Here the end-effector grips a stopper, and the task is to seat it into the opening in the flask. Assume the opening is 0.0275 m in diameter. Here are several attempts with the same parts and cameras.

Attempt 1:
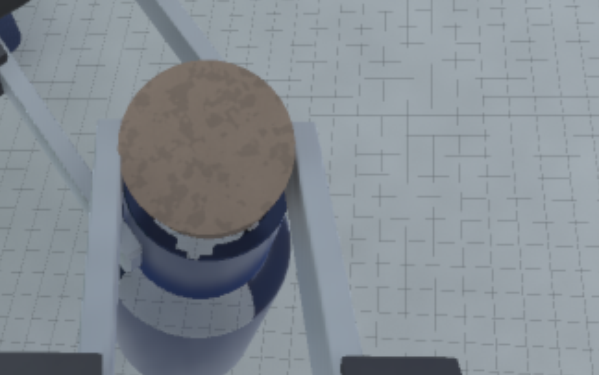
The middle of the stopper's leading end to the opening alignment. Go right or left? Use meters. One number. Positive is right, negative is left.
-0.001

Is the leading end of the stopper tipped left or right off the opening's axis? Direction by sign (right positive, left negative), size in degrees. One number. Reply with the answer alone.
+2.7

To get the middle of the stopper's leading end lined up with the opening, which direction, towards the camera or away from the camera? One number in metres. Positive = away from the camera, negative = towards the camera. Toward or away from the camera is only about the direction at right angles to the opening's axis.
+0.002
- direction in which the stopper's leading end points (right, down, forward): [0.07, 0.23, 0.97]

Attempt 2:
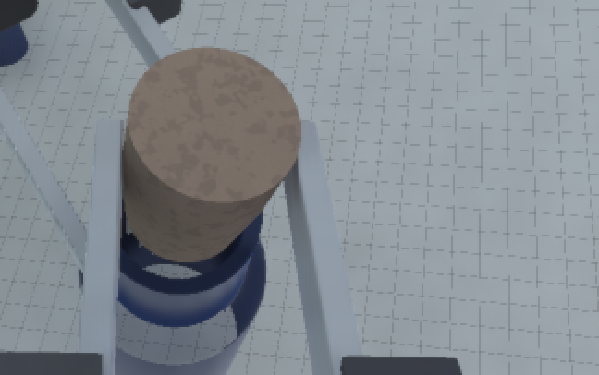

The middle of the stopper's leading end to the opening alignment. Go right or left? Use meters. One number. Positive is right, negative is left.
-0.001

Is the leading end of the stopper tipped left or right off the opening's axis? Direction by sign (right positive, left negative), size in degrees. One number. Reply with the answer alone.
-6.1

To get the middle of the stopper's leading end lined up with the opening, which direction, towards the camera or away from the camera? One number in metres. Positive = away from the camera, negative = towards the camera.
+0.003
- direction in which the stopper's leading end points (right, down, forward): [-0.14, 0.50, 0.85]

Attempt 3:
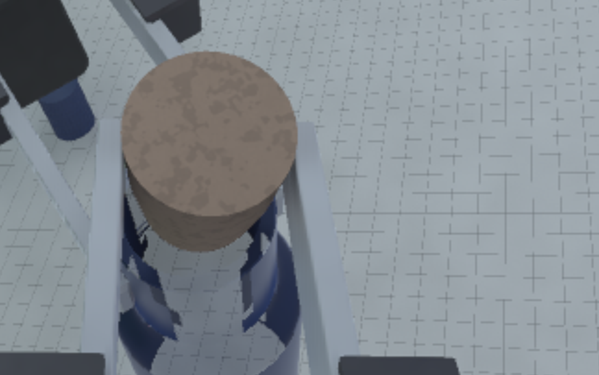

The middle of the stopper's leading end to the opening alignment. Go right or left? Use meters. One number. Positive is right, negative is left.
-0.002

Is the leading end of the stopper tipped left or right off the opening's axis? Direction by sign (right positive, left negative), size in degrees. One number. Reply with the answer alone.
-5.5

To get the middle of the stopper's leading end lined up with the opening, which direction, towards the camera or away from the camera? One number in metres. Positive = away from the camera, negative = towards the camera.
+0.001
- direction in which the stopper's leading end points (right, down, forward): [-0.02, 0.40, 0.92]

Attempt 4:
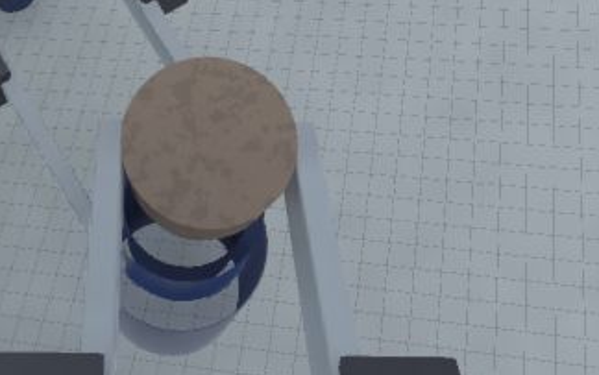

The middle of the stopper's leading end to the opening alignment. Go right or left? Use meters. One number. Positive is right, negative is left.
-0.001

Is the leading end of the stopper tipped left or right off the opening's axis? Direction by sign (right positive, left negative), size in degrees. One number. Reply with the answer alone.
0.0

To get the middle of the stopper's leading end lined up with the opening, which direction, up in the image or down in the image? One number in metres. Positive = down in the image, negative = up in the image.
-0.002
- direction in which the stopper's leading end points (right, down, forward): [-0.01, 0.29, 0.96]

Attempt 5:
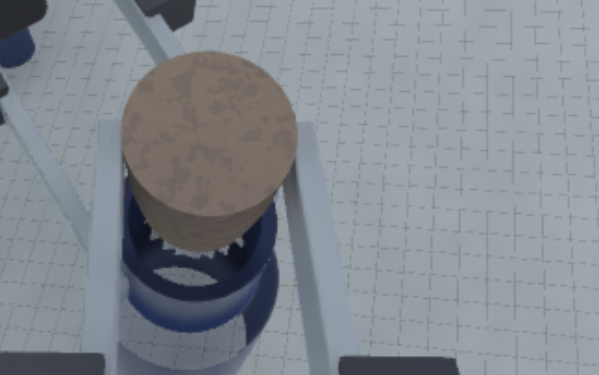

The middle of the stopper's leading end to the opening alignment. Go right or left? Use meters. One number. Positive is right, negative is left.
0.000

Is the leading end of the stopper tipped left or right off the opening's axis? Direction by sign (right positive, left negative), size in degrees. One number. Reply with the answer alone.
0.0

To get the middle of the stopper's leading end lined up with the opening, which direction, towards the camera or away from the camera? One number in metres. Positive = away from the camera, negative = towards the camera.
0.000
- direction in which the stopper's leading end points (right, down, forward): [-0.02, 0.40, 0.92]

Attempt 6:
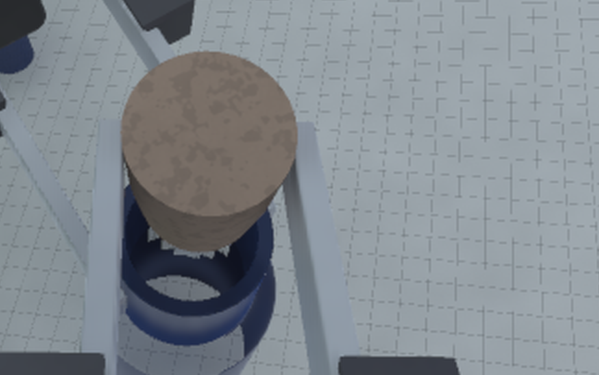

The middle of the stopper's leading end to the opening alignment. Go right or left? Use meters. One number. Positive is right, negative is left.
0.000

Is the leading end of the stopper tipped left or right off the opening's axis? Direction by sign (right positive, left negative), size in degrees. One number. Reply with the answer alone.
0.0

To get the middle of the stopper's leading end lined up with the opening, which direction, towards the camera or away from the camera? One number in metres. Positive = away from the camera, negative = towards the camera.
-0.003
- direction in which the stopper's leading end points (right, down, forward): [-0.02, 0.40, 0.92]

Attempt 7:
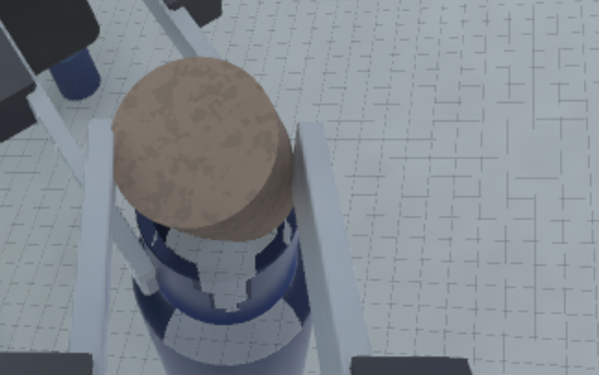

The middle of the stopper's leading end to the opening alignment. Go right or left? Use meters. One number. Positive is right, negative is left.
-0.005

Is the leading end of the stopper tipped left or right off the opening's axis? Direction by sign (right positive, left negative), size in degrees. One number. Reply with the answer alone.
+13.2

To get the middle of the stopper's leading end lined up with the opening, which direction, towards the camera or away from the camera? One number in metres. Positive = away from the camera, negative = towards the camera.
+0.002
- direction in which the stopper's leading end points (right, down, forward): [0.31, 0.29, 0.91]

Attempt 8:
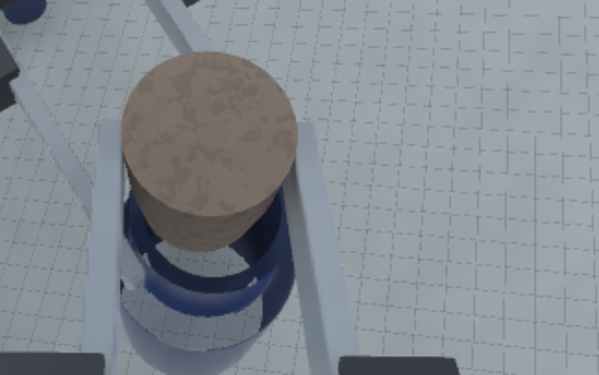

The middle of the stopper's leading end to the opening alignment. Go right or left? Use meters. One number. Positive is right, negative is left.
+0.003

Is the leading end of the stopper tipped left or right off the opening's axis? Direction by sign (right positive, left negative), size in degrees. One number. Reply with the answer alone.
-0.8

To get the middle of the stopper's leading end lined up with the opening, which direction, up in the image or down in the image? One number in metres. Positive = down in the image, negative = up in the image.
0.000
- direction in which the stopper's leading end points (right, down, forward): [-0.02, 0.40, 0.92]
